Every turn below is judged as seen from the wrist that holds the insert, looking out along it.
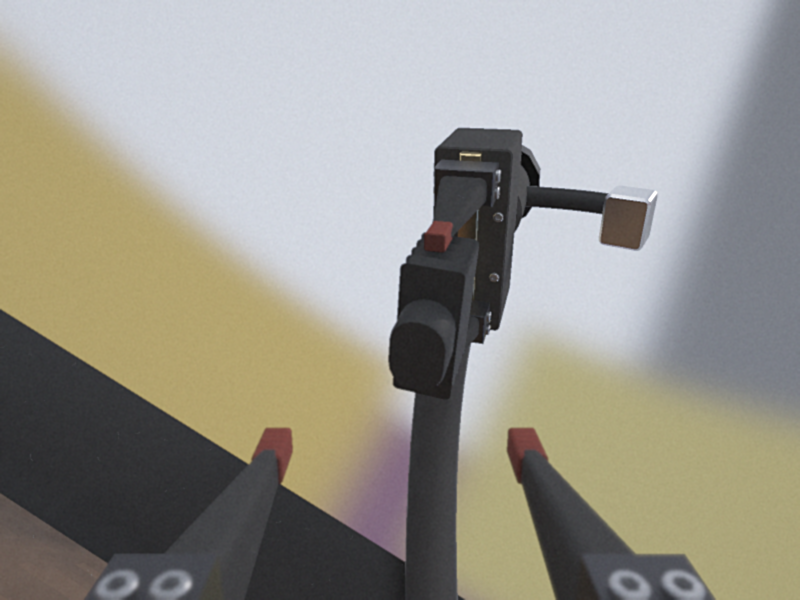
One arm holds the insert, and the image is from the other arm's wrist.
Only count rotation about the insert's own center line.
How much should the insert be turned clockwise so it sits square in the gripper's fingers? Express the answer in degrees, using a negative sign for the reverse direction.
5

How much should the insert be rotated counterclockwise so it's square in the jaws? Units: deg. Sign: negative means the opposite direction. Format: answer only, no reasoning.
-5
